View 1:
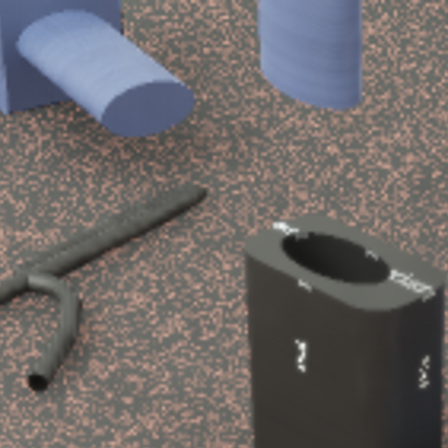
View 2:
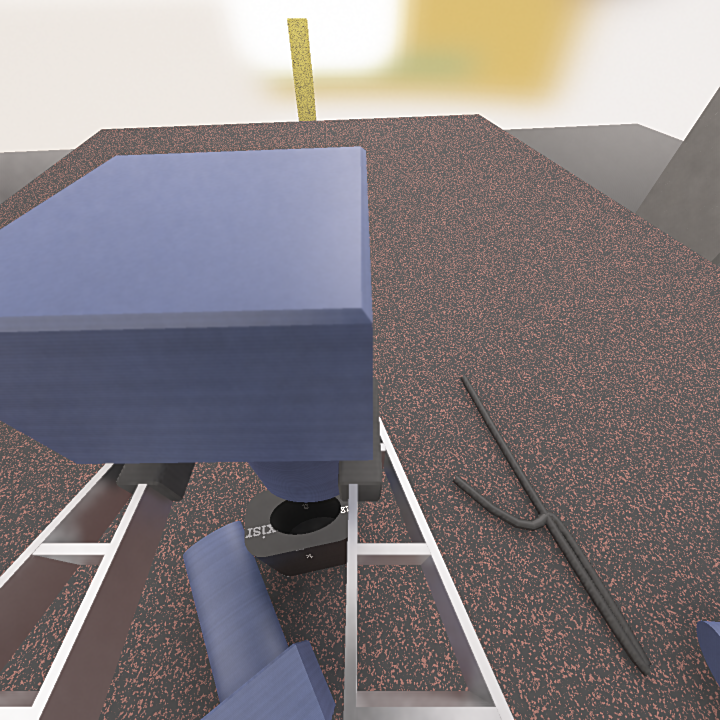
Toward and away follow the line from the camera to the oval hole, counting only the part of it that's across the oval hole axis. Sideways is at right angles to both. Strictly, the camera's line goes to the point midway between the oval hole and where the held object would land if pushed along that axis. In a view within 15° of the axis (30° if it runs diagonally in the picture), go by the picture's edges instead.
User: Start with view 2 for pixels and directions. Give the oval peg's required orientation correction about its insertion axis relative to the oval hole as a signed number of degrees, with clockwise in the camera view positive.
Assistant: -11°
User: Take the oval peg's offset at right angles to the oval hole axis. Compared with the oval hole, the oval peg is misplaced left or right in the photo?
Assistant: Right
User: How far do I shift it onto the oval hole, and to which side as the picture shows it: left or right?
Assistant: 6.8 mm to the left
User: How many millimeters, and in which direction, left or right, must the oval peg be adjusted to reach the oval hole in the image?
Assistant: 6.8 mm, left
